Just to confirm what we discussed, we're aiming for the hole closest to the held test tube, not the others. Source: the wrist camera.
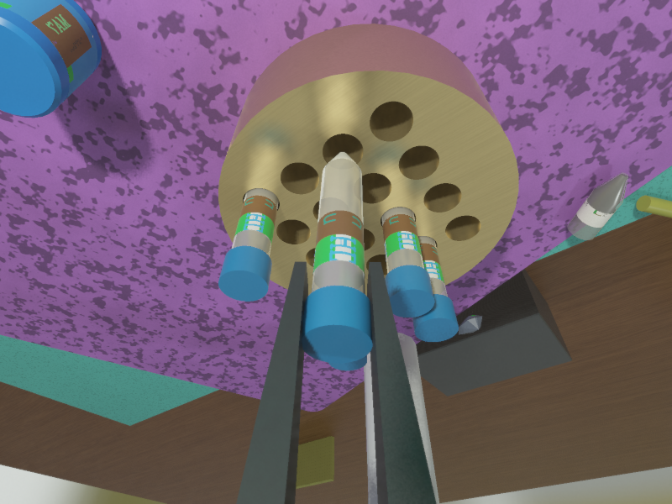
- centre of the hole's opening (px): [342, 152]
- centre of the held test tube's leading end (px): [342, 155]
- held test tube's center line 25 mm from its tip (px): [341, 186]
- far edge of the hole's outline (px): [343, 169]
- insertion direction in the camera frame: [0.01, -0.72, 0.69]
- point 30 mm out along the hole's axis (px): [343, 189]
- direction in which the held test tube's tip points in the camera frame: [0.03, -0.71, 0.70]
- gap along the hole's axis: 0.0011 m
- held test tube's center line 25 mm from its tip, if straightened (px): [342, 186]
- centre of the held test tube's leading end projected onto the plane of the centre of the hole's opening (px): [342, 154]
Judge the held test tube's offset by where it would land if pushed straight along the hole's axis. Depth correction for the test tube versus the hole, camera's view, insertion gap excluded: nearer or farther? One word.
nearer
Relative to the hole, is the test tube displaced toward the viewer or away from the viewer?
Away from the viewer
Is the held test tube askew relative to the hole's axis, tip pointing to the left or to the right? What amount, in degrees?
1° right
